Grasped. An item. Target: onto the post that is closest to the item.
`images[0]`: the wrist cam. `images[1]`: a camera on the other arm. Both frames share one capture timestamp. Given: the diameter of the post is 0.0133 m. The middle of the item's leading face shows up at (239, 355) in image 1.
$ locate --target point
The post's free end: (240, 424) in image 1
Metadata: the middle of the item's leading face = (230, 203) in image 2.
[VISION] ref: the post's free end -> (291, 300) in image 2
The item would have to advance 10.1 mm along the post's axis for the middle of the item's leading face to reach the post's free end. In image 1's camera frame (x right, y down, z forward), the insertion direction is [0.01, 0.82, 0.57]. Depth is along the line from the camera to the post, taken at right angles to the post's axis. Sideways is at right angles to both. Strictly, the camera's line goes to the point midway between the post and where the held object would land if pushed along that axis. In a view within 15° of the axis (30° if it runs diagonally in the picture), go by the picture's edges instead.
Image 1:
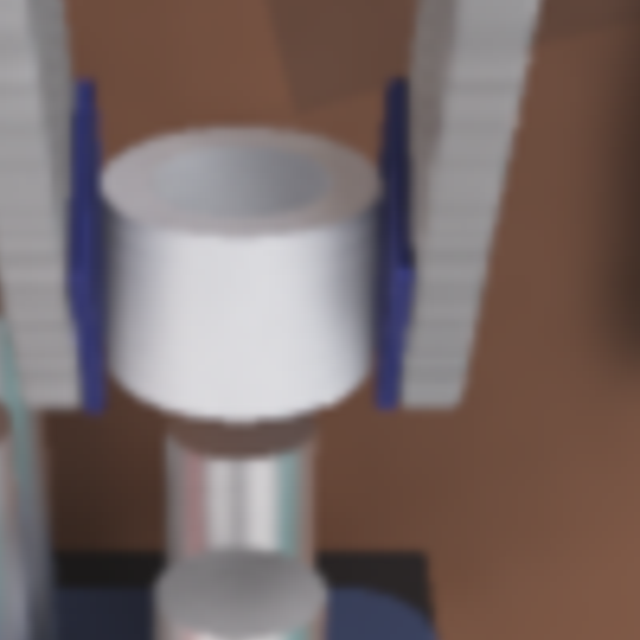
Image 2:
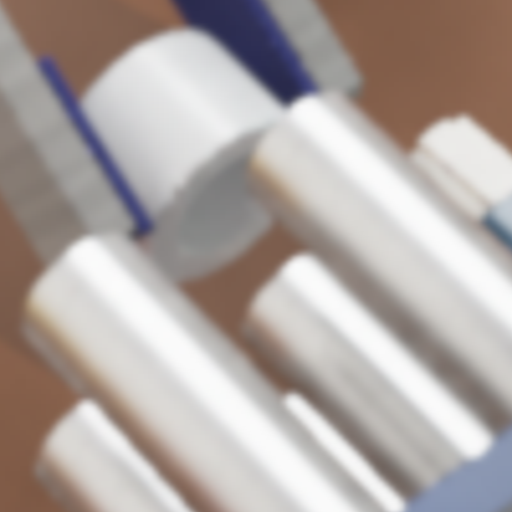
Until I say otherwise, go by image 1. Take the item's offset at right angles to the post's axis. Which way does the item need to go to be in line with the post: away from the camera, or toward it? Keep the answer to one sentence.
It needs to go away from the camera.

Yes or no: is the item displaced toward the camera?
Yes

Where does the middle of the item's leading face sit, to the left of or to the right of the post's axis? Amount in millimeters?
left, 0.1 mm

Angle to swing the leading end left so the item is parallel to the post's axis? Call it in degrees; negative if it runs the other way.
0
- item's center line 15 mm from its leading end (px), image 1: (240, 185)
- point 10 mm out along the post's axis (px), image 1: (240, 321)
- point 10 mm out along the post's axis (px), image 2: (231, 239)
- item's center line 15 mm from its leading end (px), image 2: (142, 115)
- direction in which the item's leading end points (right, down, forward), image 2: [0.63, 0.62, -0.46]
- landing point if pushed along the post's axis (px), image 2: (292, 265)
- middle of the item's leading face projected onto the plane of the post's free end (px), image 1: (239, 461)
